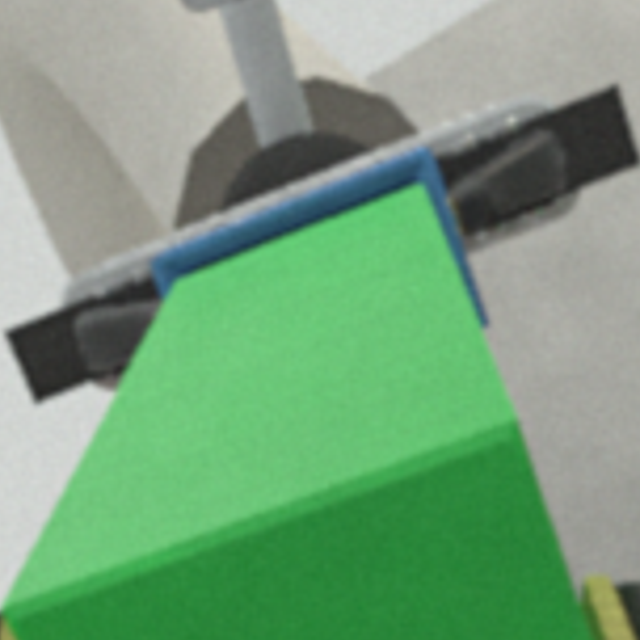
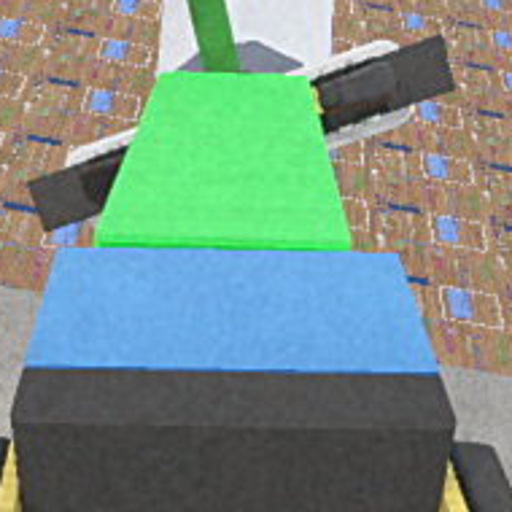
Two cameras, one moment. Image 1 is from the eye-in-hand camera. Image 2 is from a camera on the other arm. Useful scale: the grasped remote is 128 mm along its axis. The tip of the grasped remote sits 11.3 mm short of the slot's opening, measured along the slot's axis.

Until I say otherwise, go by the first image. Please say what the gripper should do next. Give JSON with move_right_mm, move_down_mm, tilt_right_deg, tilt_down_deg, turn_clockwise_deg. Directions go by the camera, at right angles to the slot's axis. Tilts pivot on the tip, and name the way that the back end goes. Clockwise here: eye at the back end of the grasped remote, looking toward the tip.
{"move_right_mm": -0.4, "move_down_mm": 0.2, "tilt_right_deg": 0, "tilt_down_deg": -5, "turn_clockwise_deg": 0}

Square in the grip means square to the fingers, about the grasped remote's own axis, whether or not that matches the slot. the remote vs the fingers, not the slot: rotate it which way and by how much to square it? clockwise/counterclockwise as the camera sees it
clockwise, 19.6°
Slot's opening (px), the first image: (319, 293)
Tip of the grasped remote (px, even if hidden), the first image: (322, 298)
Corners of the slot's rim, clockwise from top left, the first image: (175, 273), (416, 176), (463, 312), (227, 404)
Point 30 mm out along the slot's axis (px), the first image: (317, 312)
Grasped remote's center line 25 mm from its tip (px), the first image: (320, 334)
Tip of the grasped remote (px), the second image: (220, 304)
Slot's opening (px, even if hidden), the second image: (224, 343)
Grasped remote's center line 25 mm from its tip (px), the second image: (223, 248)
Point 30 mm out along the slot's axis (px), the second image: (222, 251)
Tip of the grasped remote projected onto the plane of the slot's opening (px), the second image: (220, 342)
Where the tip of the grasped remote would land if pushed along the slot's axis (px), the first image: (322, 291)

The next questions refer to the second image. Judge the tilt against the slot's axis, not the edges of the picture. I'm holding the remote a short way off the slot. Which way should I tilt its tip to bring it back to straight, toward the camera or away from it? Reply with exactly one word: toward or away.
away

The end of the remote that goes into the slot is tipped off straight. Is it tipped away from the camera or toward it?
toward

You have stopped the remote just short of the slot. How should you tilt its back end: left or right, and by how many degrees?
Left, 1.7°

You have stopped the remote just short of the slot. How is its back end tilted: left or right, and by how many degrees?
Right, 1.7°
